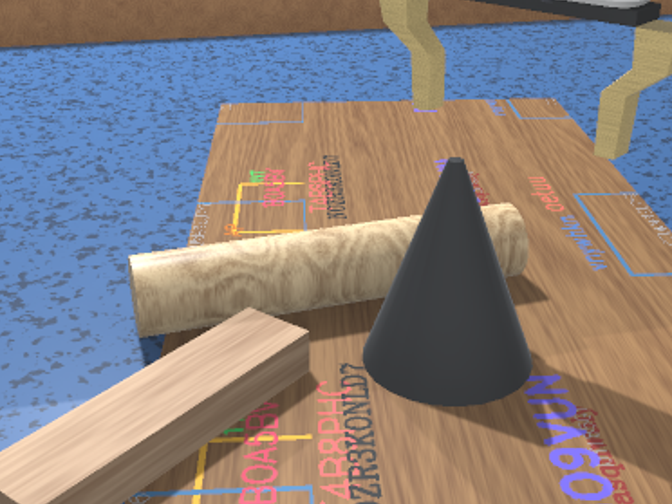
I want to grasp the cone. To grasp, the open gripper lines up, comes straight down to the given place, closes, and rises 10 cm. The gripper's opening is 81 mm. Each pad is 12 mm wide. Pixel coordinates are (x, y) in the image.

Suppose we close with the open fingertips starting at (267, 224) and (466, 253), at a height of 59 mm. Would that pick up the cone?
No
